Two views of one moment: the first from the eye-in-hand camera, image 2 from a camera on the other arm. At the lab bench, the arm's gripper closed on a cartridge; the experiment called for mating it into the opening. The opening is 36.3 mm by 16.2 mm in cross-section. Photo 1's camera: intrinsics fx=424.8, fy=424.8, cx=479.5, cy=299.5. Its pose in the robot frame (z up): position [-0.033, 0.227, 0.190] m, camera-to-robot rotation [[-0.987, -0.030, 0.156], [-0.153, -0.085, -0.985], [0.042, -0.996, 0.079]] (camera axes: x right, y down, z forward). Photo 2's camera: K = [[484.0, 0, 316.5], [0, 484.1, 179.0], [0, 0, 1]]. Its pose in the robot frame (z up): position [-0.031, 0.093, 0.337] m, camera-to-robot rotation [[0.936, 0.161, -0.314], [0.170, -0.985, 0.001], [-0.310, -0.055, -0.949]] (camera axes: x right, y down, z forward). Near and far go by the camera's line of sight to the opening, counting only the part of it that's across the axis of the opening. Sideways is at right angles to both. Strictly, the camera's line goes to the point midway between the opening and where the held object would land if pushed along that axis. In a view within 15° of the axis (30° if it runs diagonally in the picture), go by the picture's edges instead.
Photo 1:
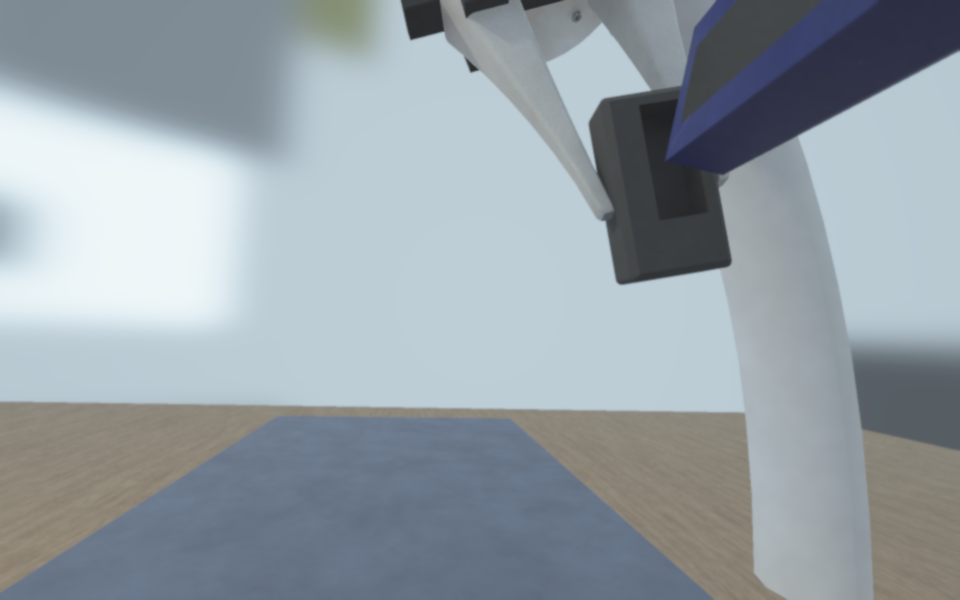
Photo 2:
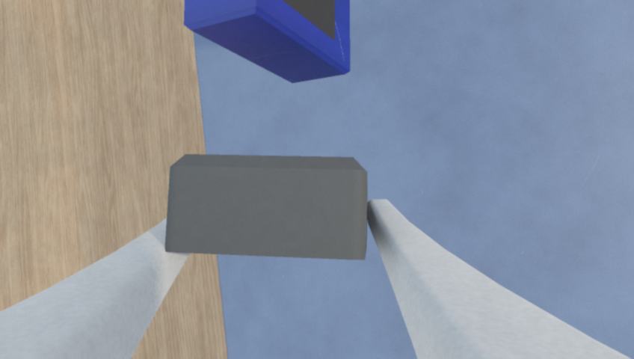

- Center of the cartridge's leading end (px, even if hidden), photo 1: [706, 102]
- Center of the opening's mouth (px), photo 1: [675, 158]
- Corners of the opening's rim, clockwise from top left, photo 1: [638, 105], [690, 96], [711, 212], [659, 220]
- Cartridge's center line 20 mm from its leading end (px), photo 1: [761, 55]
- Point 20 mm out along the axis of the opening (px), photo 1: [710, 130]
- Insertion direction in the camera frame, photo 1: [0.00, 0.03, 1.00]
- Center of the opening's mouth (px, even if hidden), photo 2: [273, 170]
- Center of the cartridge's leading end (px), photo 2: [277, 55]
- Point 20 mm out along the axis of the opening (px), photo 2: [278, 75]
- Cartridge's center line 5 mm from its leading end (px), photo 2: [277, 30]
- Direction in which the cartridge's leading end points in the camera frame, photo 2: [0.00, 0.99, -0.11]
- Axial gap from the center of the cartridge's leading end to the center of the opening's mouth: 22.0 mm
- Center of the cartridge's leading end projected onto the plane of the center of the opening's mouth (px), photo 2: [272, 166]
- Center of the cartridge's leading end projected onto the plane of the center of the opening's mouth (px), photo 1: [668, 138]
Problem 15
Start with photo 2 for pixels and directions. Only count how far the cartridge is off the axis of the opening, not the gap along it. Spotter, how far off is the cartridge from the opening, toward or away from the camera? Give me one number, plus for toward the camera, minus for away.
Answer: +6.6 mm
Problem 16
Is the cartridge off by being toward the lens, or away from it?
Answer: Toward the lens, 6.6 mm.
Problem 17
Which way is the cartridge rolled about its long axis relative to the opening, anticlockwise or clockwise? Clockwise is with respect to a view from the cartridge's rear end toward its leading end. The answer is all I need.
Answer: Clockwise
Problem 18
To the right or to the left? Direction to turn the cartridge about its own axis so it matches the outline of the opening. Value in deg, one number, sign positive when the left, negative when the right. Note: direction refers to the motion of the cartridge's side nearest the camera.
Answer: -22.4
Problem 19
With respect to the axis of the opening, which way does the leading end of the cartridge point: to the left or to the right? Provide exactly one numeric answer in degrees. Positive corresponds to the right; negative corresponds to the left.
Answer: 1.7
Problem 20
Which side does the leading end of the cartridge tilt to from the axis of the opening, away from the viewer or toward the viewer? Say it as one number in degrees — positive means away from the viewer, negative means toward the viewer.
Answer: -0.9
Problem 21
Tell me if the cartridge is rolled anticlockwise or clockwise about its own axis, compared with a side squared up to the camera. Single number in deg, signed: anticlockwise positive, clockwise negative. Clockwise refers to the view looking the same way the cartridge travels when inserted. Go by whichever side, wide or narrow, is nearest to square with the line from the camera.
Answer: -33.4
